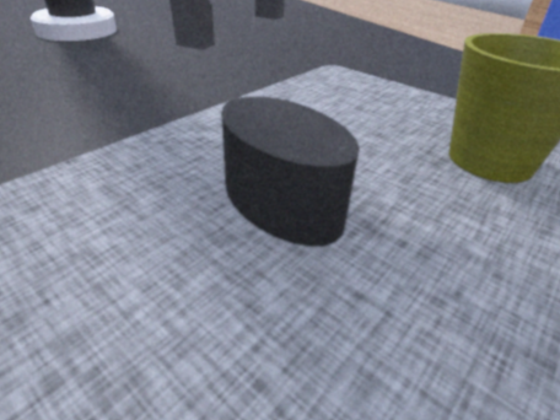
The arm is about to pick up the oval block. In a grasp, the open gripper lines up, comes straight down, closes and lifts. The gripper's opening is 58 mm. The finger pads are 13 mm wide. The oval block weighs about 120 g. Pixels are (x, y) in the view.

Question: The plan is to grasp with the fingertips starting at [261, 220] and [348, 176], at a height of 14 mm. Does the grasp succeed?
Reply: Yes
